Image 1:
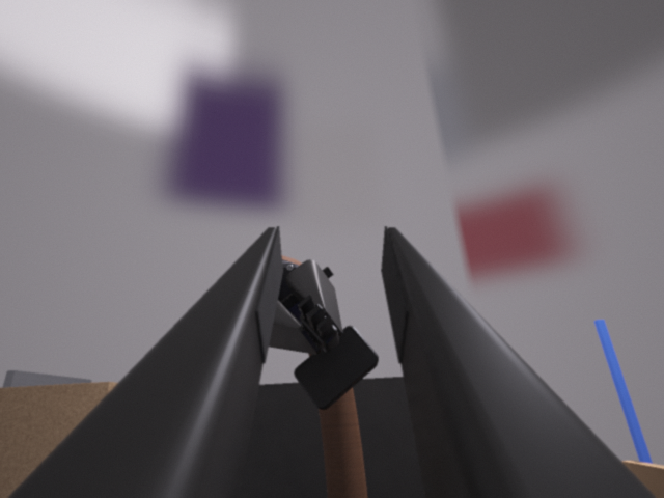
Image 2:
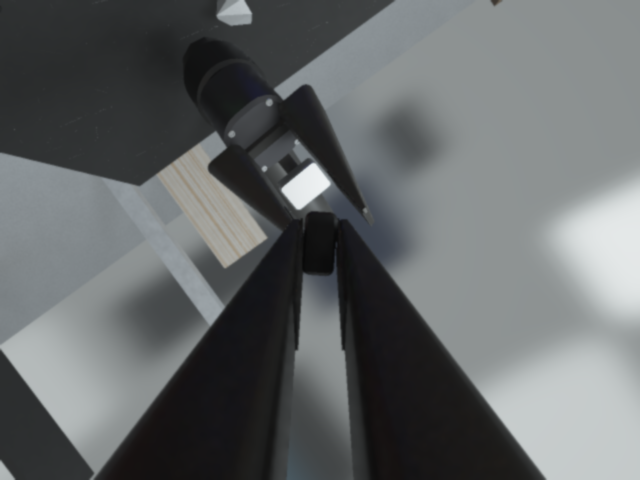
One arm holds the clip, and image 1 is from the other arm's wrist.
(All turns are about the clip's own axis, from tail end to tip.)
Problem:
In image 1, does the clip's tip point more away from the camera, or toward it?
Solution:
toward
